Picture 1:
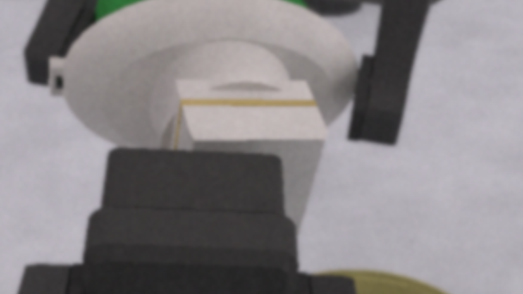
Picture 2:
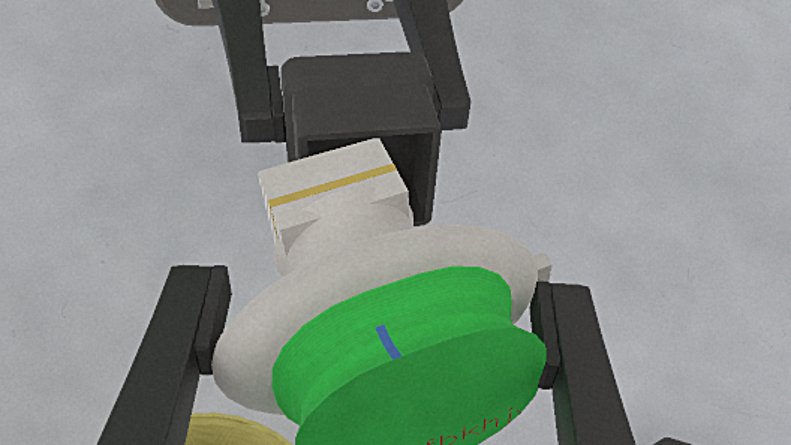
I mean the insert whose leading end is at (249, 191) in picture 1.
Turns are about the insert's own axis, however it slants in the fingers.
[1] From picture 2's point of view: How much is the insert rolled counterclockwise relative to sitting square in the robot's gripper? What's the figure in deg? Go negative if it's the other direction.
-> 5

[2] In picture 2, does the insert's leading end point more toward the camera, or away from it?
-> away
